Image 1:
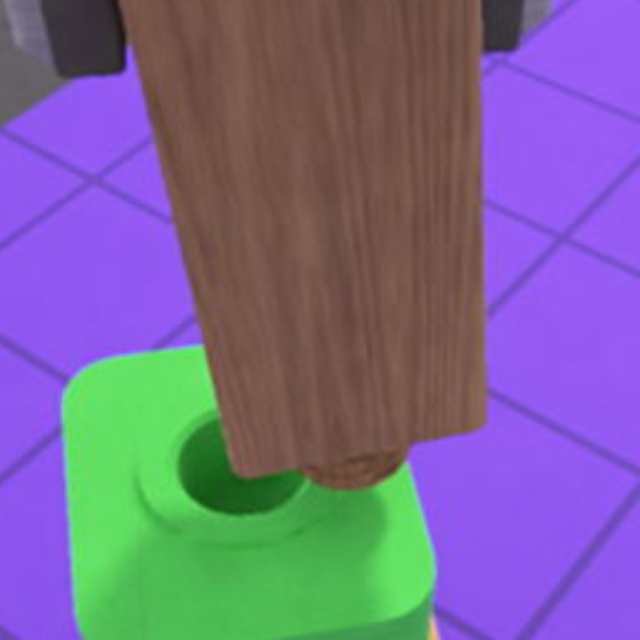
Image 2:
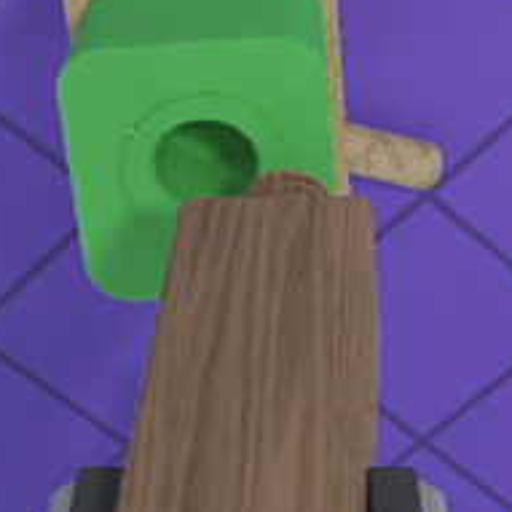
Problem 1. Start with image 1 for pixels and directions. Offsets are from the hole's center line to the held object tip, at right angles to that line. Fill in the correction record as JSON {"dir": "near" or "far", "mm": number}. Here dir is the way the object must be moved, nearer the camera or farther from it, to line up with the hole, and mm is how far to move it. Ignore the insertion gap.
{"dir": "far", "mm": 3.2}

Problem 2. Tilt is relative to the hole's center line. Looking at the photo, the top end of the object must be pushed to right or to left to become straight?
right

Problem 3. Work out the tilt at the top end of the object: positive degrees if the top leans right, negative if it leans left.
-4.5°

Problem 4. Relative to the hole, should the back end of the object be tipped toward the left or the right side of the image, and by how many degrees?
Toward the right side, 4.5 degrees

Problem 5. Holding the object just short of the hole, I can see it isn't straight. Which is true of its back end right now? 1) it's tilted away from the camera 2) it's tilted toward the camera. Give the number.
2

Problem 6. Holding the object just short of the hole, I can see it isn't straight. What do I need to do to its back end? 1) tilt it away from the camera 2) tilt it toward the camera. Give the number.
1

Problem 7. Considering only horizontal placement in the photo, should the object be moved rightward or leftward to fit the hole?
It should be moved leftward.

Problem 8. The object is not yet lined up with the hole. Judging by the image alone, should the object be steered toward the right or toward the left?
Toward the left
